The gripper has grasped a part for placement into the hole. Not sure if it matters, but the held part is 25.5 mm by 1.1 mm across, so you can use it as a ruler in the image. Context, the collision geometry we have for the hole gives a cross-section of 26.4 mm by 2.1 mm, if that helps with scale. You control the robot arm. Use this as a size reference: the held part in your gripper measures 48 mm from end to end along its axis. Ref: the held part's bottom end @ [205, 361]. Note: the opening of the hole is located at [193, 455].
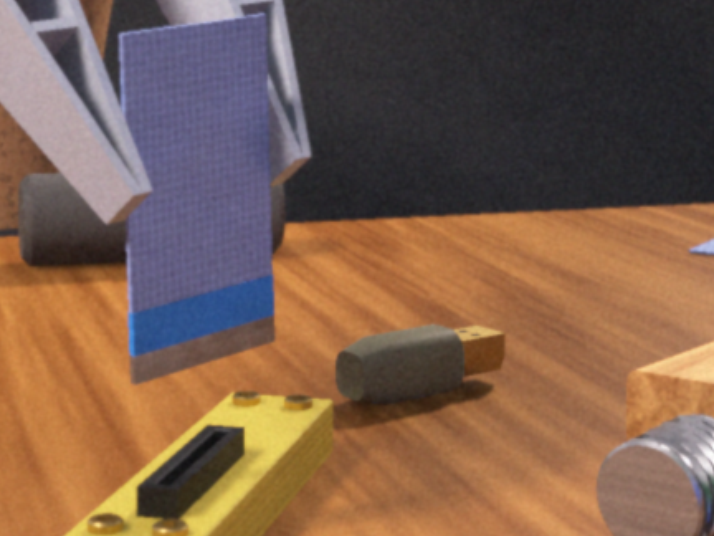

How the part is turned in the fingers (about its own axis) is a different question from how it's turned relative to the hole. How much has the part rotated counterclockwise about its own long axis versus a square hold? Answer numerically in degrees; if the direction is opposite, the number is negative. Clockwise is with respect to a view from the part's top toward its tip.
0
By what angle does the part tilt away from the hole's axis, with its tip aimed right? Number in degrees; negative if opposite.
1
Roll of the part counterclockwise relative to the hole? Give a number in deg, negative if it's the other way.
-32
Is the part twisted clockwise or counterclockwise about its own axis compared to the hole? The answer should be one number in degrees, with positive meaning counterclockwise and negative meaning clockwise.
-32
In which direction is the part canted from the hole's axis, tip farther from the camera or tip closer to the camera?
Farther
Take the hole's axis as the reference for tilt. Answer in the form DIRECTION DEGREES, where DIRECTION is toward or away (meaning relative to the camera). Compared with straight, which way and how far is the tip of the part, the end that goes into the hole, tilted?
away 5
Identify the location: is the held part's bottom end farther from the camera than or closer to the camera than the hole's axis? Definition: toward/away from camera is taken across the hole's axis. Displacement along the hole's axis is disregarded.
Farther
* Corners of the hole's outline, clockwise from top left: [154, 483], [215, 428], [228, 429], [169, 484]
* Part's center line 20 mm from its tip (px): [201, 223]
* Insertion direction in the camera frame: [0.00, 1.00, 0.03]
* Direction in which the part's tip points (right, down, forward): [0.02, 0.99, 0.12]
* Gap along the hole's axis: 1.28 cm
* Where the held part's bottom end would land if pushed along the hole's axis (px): [205, 451]
